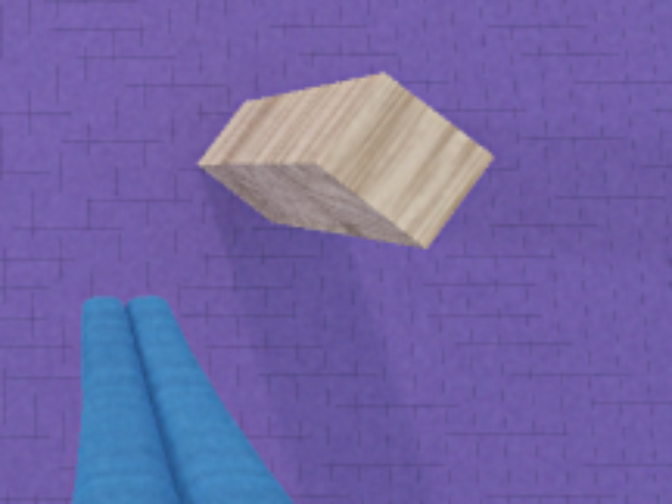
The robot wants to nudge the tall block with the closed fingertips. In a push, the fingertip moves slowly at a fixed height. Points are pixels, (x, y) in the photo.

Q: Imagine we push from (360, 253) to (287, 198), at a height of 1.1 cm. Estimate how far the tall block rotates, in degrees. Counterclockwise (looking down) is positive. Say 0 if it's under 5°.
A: -16
